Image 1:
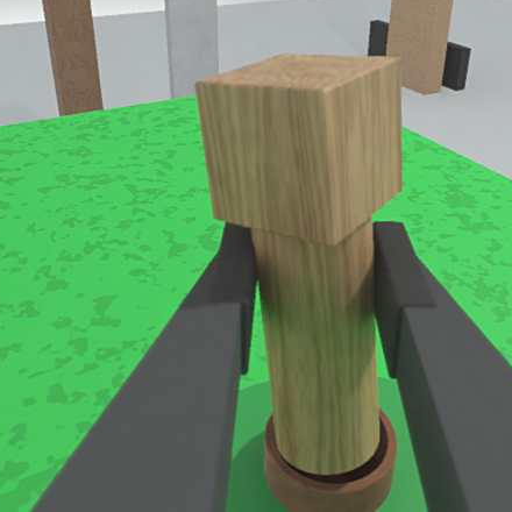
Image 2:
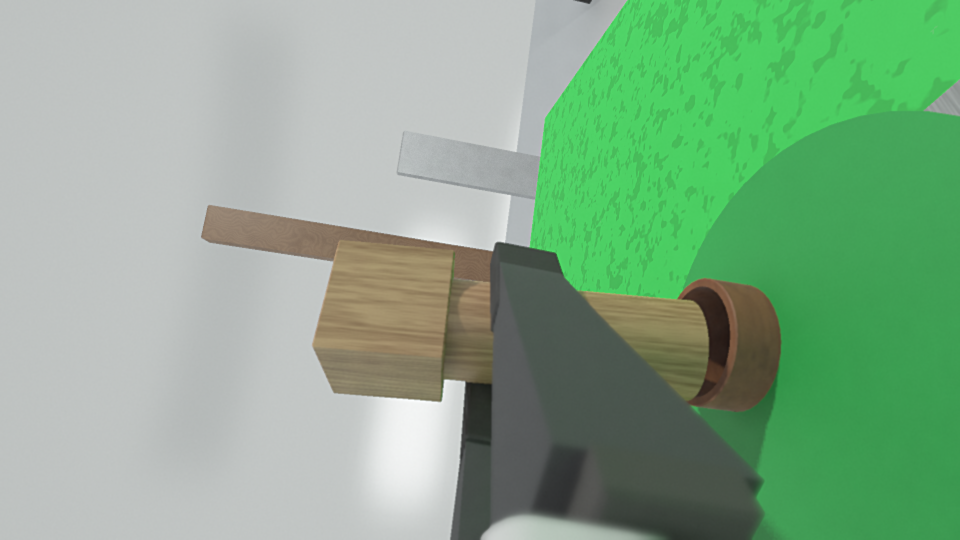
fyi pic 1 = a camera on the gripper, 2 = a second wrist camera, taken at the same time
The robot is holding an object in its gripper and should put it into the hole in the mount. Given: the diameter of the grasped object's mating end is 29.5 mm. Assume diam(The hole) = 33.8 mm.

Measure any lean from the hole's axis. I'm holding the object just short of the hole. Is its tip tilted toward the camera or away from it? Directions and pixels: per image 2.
Toward the camera.
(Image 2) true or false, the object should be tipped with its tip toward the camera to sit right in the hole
false
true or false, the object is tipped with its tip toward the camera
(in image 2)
true
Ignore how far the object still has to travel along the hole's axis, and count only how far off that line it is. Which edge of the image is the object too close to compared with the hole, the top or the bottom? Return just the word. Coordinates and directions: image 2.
bottom
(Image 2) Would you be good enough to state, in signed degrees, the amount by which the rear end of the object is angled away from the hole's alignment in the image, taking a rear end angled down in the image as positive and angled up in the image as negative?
+3.1°
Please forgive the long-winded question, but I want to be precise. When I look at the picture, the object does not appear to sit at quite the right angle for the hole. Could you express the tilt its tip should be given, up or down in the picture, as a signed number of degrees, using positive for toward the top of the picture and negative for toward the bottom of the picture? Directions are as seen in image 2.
-3.1°
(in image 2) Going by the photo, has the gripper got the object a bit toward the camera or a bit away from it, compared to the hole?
A bit toward the camera, 2.8 mm.
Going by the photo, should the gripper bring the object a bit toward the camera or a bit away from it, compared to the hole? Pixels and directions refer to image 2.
A bit away from the camera, 2.8 mm.
